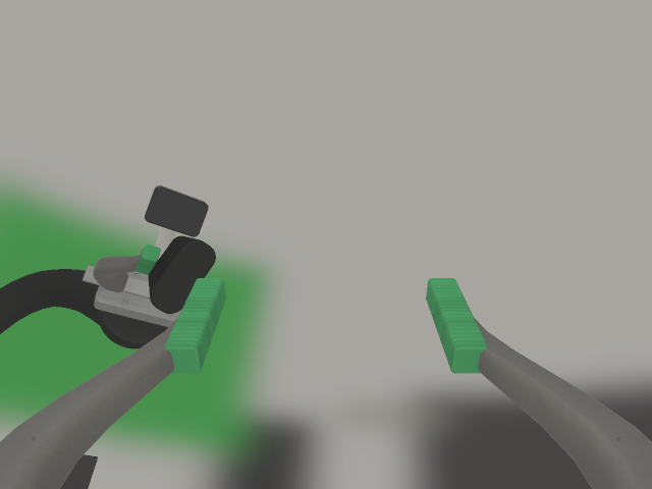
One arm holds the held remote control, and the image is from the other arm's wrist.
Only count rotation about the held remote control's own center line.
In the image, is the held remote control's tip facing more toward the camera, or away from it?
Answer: toward

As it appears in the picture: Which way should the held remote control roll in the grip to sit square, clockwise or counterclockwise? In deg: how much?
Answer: counterclockwise, 16.3 deg
